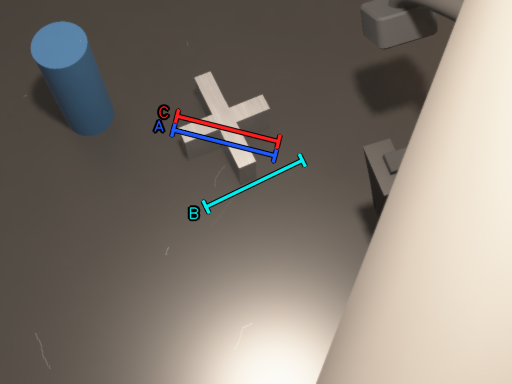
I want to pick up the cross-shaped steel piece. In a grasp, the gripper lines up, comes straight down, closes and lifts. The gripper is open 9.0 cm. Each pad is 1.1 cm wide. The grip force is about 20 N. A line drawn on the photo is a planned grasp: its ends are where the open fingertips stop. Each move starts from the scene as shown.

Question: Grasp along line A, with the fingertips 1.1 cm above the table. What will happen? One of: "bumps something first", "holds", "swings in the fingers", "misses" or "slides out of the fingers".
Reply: holds

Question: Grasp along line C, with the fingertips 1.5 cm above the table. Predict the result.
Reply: It's held firmly, and lifts cleanly.
